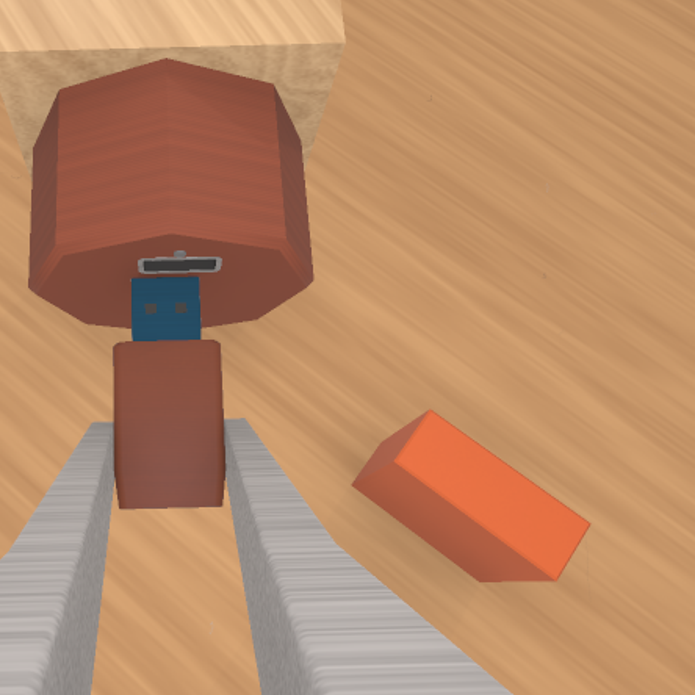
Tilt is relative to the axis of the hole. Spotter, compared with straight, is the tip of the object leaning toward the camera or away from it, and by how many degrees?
Toward the camera, 5°
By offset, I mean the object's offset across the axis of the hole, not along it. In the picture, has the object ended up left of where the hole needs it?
Yes
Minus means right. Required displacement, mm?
-2.6 mm
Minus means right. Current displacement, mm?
2.6 mm
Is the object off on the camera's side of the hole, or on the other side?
the other side
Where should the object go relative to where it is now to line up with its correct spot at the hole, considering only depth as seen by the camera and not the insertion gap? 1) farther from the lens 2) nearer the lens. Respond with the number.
2
